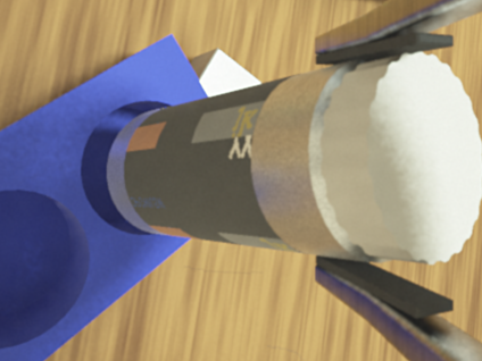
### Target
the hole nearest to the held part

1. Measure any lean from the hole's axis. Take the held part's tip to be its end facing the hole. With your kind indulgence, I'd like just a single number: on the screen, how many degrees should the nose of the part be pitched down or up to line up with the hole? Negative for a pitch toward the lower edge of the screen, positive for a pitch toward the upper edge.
+5°

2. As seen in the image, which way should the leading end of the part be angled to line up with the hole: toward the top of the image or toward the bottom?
top

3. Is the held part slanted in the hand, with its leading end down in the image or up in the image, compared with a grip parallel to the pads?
Down

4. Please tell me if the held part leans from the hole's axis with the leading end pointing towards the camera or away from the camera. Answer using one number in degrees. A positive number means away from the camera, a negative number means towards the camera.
-9

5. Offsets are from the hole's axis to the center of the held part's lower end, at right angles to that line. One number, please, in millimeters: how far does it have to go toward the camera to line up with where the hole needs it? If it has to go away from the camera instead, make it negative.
+2.4 mm

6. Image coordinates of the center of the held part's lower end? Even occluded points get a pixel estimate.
[163, 170]

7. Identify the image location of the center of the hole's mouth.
[150, 167]

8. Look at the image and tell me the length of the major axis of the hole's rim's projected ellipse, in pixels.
135 px

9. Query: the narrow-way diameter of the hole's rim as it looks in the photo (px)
129 px

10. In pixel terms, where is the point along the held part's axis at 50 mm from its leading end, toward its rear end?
[241, 166]

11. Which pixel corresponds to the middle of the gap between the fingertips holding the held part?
[329, 159]

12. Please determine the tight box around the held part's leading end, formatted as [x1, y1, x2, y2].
[110, 115, 210, 228]

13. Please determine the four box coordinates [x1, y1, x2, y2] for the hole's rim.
[81, 101, 211, 235]

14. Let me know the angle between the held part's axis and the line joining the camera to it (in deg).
29°

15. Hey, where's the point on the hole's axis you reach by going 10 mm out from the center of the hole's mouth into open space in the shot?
[159, 167]

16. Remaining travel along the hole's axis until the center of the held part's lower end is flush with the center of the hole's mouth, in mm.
9.2 mm

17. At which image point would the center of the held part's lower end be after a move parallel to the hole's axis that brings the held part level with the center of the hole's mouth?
[155, 170]
